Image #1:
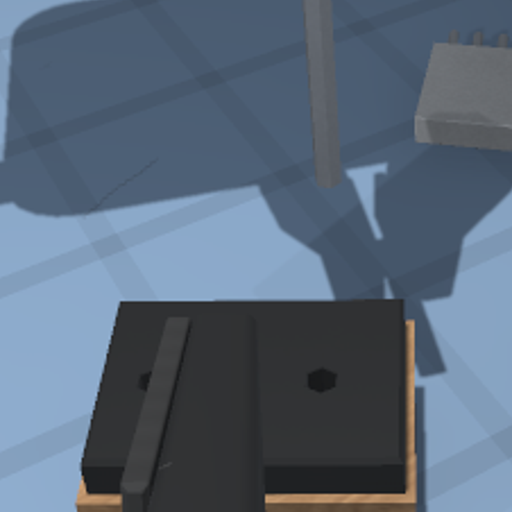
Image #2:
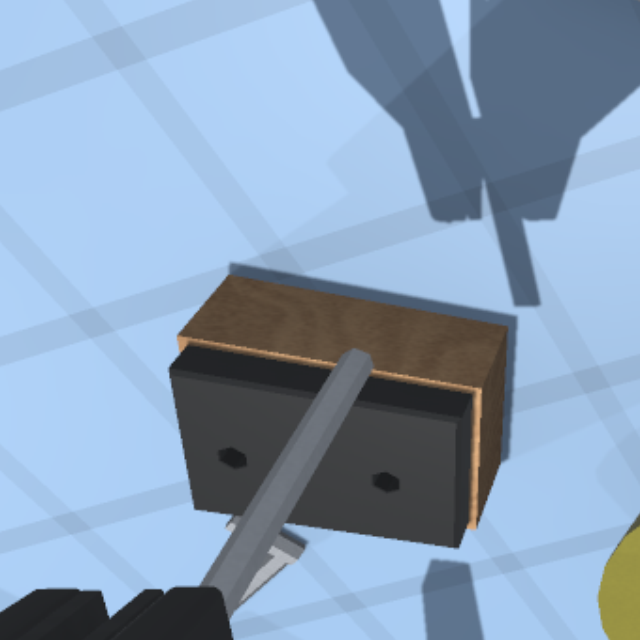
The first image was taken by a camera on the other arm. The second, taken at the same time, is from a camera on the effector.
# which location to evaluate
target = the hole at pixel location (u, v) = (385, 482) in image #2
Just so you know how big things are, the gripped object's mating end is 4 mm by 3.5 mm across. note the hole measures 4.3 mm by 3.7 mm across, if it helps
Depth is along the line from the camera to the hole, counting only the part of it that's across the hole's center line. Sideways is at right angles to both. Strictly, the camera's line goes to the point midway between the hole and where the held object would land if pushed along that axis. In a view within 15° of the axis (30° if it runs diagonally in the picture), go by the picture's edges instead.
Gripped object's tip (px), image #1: [328, 181]
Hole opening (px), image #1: [321, 379]
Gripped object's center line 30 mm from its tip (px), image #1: [317, 5]
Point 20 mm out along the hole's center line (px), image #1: [312, 268]
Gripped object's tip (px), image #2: [358, 359]
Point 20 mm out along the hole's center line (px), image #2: [338, 580]
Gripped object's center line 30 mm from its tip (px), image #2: [262, 522]
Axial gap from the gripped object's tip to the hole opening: 8 mm
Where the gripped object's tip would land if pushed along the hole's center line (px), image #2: [380, 323]
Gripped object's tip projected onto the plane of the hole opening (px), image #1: [331, 223]
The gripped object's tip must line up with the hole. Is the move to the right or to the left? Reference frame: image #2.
Right
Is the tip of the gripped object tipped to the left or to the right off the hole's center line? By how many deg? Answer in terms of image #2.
0°
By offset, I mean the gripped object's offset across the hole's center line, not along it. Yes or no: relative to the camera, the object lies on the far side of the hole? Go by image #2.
No
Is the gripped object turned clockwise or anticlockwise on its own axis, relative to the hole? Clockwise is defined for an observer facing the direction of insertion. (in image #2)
Anticlockwise
